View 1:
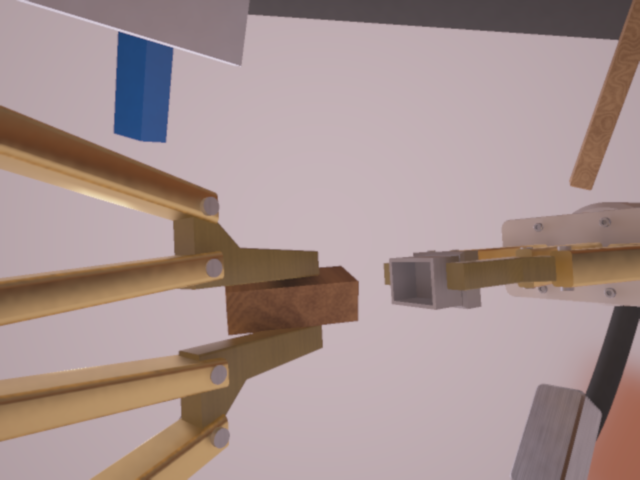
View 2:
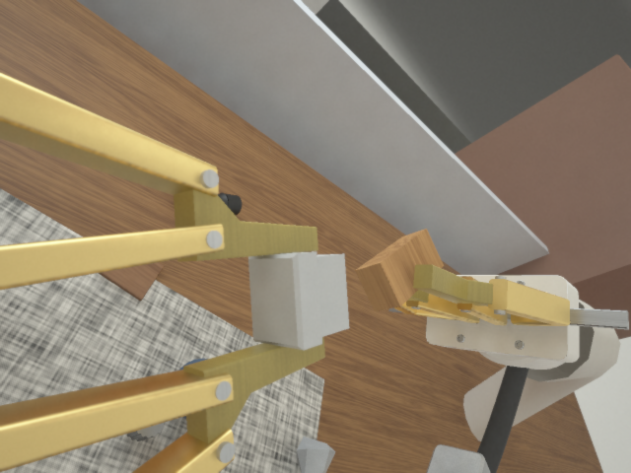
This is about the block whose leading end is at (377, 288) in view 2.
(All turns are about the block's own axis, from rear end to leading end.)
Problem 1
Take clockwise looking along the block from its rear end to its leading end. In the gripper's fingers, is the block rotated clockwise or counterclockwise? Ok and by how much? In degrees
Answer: 14 degrees clockwise

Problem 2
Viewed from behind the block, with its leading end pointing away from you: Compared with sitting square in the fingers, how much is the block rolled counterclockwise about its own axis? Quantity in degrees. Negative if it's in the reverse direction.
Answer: -14

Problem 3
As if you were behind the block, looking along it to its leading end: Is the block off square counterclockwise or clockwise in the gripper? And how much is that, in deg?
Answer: 14 degrees clockwise
